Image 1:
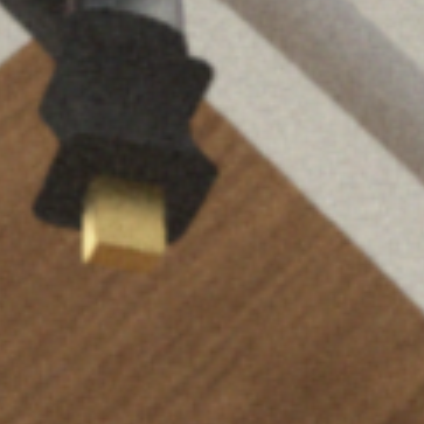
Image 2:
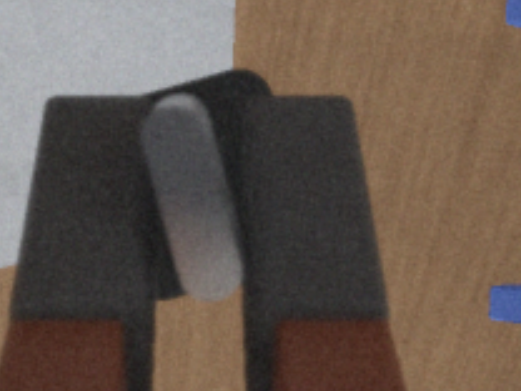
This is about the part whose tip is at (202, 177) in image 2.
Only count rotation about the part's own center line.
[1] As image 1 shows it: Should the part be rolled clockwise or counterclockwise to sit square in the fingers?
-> counterclockwise

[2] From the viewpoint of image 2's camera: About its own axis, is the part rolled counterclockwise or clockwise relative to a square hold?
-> counterclockwise

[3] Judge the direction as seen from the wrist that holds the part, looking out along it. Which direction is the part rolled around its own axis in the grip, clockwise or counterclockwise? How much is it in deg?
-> 15.9° counterclockwise

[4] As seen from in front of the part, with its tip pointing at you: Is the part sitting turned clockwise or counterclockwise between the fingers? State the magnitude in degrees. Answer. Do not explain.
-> 15.9° clockwise
